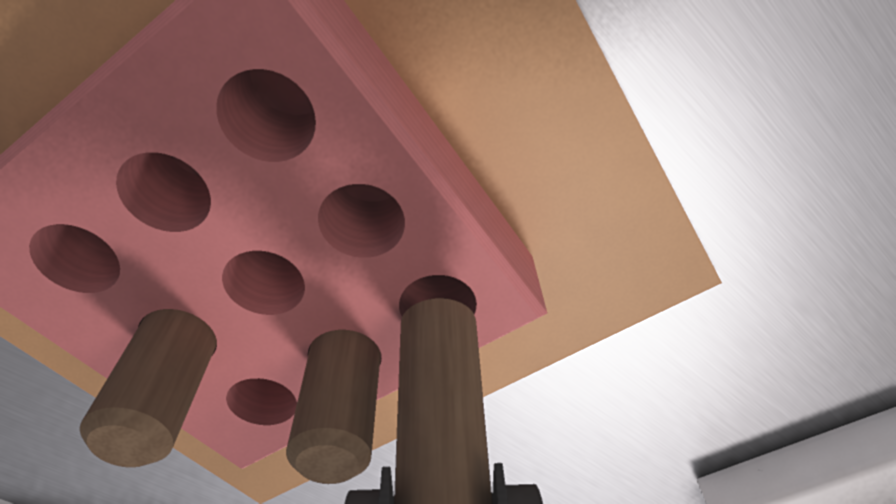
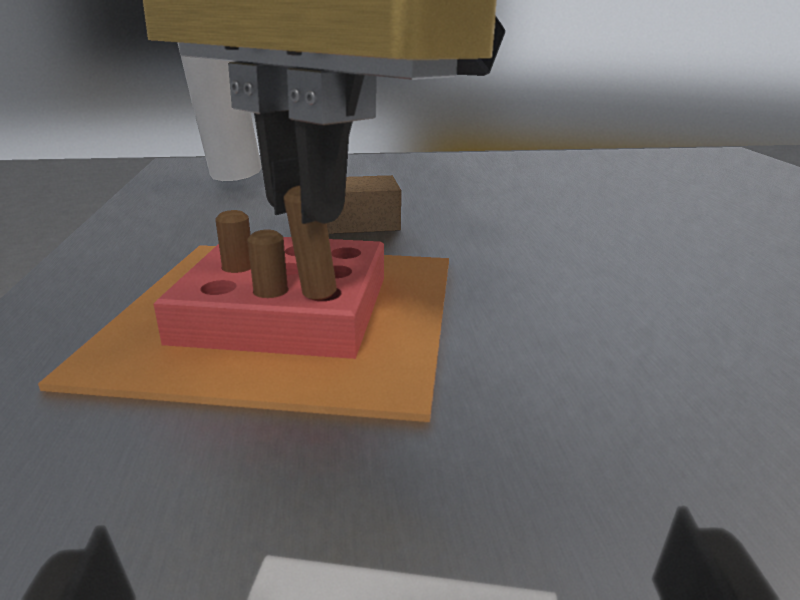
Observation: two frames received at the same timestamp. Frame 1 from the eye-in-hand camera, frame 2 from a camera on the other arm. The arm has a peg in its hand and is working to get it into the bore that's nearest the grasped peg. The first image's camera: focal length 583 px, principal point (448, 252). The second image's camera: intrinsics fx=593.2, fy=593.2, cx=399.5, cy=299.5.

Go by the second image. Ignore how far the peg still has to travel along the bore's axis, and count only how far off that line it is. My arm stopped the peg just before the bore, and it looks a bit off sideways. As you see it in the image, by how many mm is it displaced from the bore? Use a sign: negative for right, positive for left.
+2 mm

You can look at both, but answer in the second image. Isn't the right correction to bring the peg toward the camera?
No

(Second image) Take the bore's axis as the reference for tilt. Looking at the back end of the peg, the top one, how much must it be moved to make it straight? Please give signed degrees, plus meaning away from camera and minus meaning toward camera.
+5.0°

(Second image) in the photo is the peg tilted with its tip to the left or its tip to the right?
right

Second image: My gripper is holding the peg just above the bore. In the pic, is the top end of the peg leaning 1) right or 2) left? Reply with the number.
2

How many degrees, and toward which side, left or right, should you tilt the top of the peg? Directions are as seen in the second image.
5.6 degrees, right
